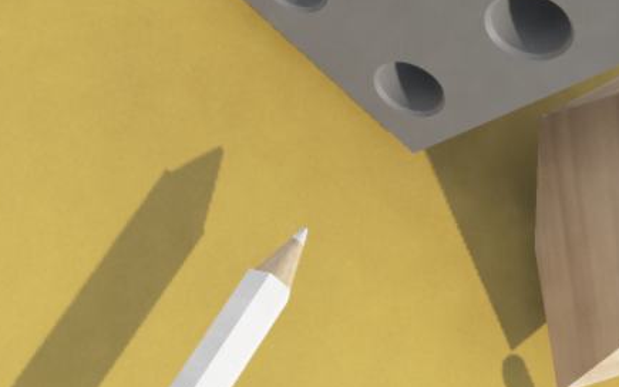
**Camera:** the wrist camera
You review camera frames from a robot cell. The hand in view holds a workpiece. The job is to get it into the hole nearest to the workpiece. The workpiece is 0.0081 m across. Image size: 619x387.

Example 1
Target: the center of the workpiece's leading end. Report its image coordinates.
[305, 229]
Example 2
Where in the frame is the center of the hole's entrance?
[408, 90]
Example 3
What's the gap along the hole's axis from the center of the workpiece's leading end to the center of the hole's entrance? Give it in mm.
30.2 mm
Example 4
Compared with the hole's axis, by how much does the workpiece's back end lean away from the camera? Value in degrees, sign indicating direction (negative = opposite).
0
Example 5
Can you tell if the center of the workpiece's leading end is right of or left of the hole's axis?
Left
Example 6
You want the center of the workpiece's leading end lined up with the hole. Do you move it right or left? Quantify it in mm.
Right, 1.6 mm
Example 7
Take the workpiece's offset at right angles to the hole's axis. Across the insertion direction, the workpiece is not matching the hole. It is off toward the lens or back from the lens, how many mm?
Back from the lens, 0.8 mm.
